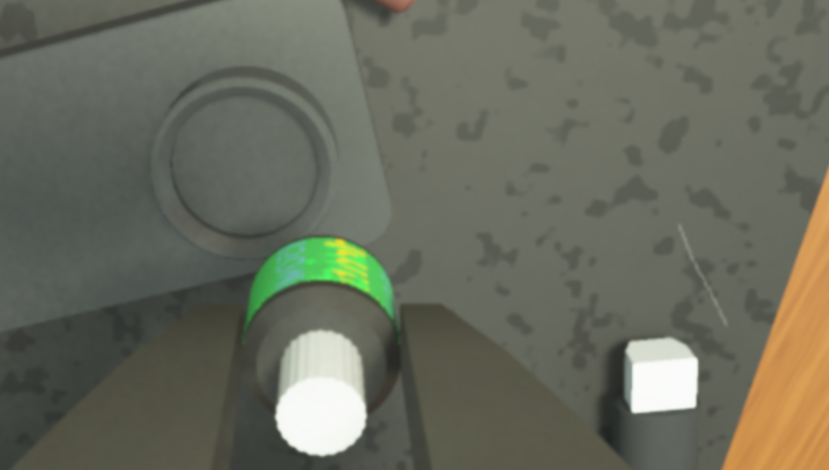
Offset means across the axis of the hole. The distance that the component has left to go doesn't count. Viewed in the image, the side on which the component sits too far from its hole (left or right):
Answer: Right

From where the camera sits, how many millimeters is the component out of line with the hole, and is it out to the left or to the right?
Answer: 14.1 mm, to the right

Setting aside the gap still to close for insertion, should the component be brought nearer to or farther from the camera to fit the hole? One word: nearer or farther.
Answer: nearer
